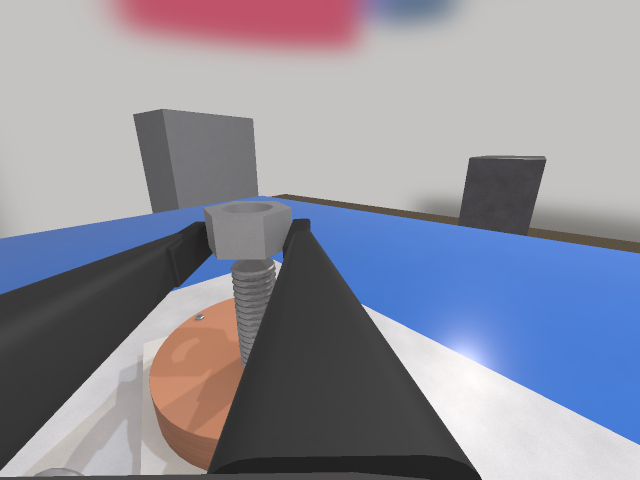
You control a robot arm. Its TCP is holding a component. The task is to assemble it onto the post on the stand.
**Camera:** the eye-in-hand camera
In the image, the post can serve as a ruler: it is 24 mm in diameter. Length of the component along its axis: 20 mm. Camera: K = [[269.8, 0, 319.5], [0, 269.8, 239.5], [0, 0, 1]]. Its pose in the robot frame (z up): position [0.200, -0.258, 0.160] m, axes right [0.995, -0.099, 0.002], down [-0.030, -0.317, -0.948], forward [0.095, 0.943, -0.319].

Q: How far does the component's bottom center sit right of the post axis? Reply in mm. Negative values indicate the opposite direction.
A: 0
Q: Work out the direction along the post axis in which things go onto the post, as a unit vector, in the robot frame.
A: [0.00, 0.00, -1.00]
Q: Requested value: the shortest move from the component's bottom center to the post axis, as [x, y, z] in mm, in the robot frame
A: [0.5, 0.0, 0.0]
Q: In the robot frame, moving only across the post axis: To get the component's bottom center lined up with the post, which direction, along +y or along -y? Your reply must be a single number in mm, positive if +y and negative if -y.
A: 0
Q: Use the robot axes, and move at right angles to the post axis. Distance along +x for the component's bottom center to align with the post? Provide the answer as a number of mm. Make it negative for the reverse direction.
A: 0
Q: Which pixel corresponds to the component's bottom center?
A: (250, 245)
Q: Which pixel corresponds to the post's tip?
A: (253, 263)
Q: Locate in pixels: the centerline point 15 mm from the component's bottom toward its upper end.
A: (248, 218)
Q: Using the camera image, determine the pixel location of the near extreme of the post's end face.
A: (254, 272)
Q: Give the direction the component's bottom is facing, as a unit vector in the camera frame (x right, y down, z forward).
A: [0.00, 0.95, 0.32]
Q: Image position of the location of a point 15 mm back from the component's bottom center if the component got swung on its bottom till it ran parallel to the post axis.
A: (248, 218)
